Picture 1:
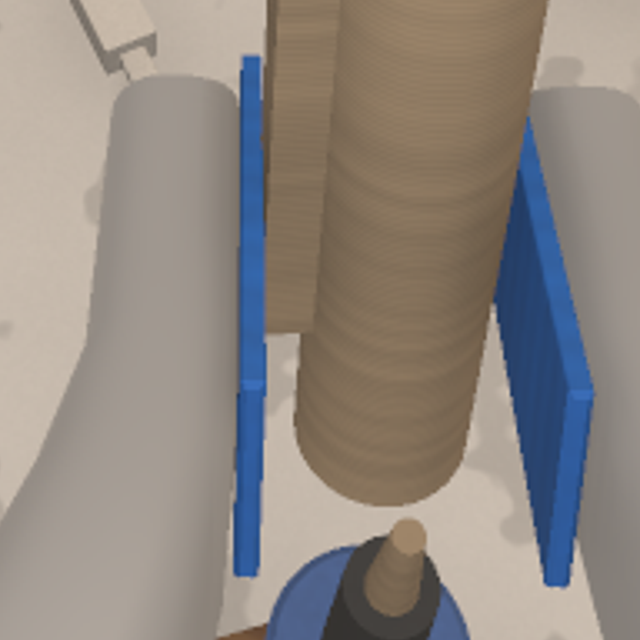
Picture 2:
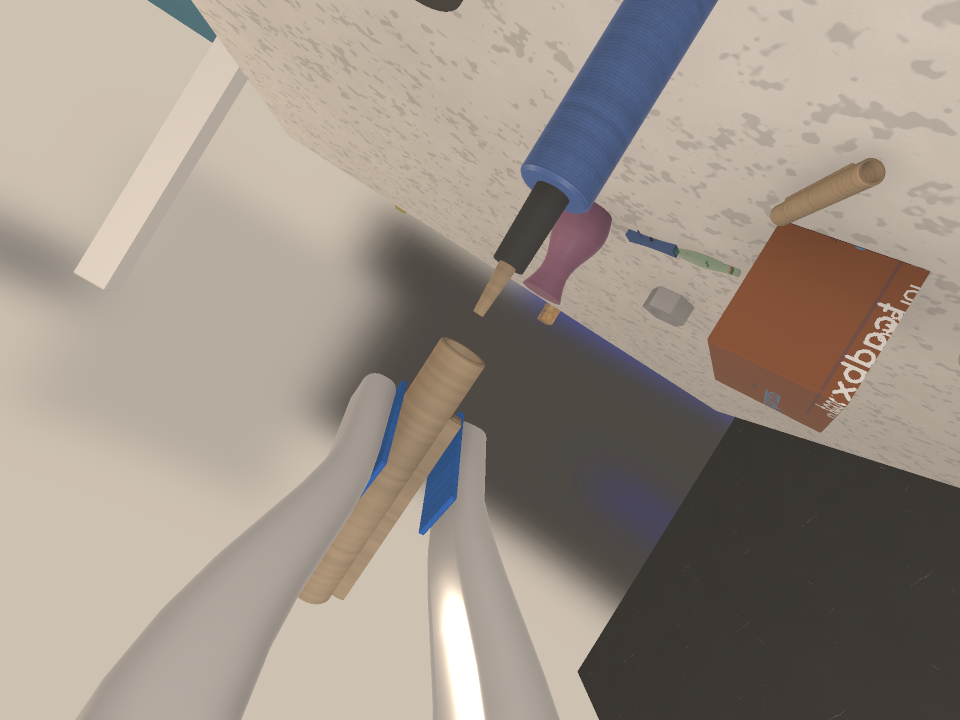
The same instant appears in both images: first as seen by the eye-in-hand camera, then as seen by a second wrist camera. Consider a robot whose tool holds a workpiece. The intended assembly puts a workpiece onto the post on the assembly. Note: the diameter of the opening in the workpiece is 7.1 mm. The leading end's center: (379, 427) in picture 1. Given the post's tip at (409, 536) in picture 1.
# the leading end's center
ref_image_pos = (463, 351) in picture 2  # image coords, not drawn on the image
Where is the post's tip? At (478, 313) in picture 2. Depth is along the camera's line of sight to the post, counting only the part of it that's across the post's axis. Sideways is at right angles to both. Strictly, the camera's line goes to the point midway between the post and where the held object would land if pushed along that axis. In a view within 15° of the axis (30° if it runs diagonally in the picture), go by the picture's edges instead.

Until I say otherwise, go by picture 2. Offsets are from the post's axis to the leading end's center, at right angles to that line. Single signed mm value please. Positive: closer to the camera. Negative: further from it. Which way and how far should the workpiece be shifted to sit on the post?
3.7

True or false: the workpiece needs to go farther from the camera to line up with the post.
False

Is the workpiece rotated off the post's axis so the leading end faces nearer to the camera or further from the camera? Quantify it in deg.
Nearer, 11°

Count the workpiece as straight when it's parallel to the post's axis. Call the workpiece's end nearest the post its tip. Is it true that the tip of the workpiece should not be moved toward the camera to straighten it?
Yes

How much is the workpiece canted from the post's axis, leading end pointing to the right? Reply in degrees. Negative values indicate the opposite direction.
2

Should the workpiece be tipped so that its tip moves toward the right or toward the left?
Its tip should move toward the left.

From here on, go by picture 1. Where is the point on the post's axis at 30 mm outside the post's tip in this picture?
(487, 307)

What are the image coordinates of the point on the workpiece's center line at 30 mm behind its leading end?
(430, 37)

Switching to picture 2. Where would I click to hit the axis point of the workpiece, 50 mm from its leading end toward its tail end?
(320, 569)

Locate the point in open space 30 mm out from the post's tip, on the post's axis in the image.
(382, 470)

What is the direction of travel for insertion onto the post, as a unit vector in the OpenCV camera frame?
[0.52, -0.85, -0.01]

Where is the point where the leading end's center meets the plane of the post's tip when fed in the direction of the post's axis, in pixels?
(483, 318)

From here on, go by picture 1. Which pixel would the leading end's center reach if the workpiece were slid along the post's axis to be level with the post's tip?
(368, 469)

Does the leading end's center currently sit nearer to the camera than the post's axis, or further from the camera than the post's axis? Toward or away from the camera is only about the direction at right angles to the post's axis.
Further

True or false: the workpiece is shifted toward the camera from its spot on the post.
False
